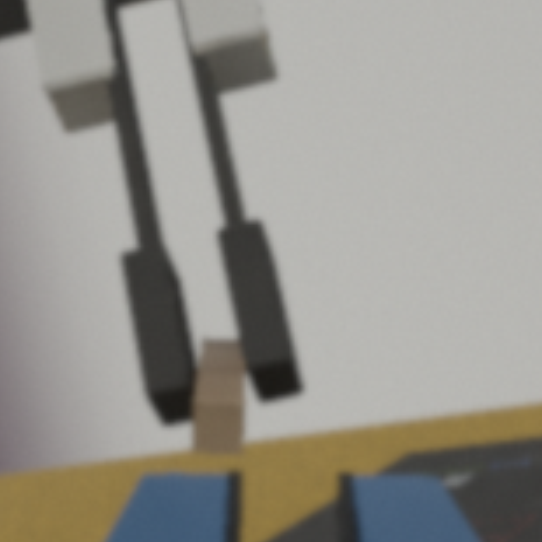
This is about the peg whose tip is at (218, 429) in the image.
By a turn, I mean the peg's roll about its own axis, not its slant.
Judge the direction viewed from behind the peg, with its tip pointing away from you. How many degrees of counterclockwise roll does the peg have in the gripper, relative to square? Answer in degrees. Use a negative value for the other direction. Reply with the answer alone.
18
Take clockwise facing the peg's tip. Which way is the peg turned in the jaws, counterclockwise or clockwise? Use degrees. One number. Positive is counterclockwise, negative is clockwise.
-18
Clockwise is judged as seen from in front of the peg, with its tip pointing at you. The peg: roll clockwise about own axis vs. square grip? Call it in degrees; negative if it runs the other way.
18
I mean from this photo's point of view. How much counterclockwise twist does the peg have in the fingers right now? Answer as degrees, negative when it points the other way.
-18
